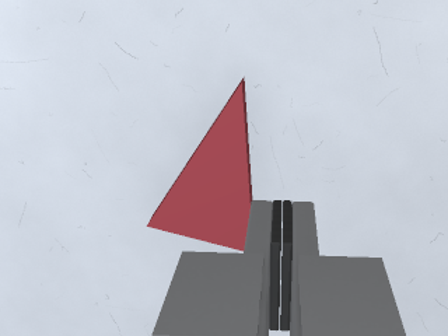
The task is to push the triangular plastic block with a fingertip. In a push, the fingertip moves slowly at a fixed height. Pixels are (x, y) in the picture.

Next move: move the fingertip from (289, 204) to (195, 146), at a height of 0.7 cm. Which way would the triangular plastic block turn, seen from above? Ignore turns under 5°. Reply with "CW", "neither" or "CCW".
CCW
